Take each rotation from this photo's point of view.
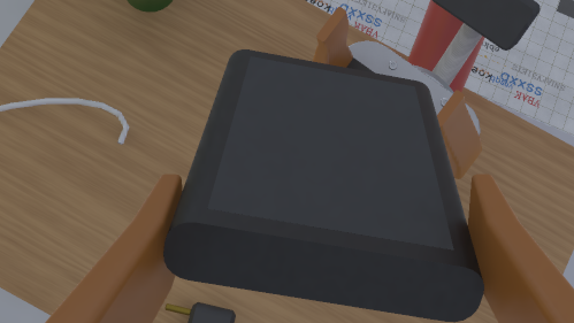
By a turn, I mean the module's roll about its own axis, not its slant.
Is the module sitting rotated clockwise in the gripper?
Yes
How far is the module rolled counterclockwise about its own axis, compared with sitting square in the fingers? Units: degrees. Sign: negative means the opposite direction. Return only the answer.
-11
